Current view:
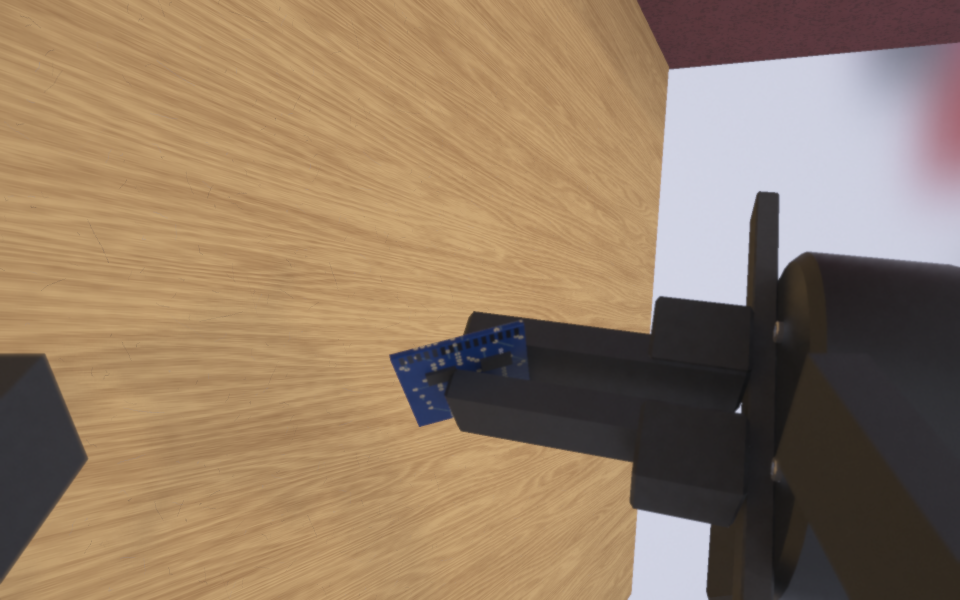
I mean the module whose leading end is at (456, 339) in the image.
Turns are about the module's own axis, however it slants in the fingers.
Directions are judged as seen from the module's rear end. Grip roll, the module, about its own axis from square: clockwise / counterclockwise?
Clockwise
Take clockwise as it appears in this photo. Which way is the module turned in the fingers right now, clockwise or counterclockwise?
Counterclockwise
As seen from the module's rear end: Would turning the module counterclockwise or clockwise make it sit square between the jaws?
Counterclockwise
